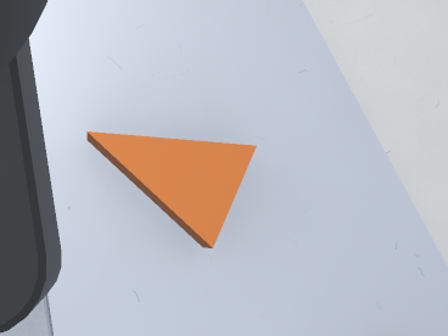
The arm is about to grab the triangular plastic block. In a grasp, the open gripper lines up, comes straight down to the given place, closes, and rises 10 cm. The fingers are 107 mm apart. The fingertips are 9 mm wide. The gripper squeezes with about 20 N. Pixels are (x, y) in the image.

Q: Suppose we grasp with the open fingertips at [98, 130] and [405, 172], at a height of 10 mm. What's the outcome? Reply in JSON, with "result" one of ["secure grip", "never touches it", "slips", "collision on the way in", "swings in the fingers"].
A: {"result": "collision on the way in"}
